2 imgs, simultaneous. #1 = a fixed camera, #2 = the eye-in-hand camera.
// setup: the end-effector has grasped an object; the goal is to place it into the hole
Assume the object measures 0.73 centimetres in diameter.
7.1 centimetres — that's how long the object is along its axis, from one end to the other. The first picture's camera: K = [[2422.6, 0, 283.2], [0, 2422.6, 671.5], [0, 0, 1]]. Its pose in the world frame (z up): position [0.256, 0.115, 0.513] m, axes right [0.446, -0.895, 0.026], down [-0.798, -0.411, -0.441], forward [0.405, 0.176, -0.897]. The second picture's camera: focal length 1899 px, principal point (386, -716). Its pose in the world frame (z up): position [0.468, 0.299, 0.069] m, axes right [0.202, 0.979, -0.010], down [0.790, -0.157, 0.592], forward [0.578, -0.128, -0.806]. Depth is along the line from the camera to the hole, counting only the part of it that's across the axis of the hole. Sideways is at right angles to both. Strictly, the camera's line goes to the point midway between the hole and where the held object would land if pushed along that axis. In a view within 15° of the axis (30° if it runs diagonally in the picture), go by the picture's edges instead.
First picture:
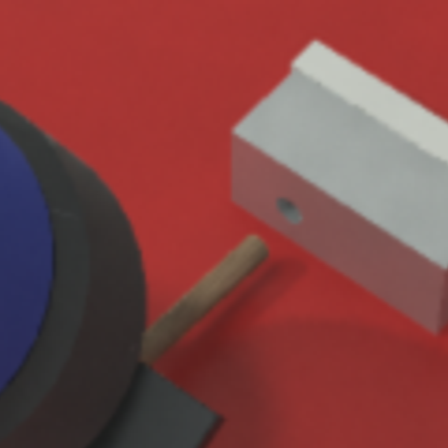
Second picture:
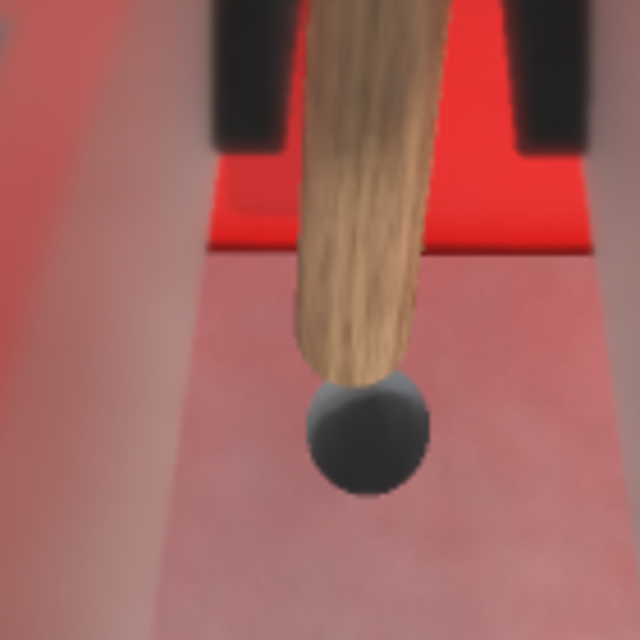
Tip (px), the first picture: (258, 246)
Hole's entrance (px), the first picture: (289, 210)
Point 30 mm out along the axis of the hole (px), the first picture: (215, 286)
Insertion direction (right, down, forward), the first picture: [0.62, -0.70, 0.36]
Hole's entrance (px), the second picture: (368, 427)
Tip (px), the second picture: (353, 324)
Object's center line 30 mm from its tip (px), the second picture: (375, 51)
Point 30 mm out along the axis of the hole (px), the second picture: (364, 189)
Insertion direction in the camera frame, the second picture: [0.00, 0.81, 0.59]
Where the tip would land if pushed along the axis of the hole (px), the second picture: (355, 422)
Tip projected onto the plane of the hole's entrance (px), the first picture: (291, 212)

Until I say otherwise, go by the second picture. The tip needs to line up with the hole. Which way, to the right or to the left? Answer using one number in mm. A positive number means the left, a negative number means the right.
-0.8

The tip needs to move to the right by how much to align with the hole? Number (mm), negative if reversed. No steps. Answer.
0.8

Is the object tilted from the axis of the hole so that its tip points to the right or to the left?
Left

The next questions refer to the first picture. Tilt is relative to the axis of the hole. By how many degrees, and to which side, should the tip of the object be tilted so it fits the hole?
3° to the left

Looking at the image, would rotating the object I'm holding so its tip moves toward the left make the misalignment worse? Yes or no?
No
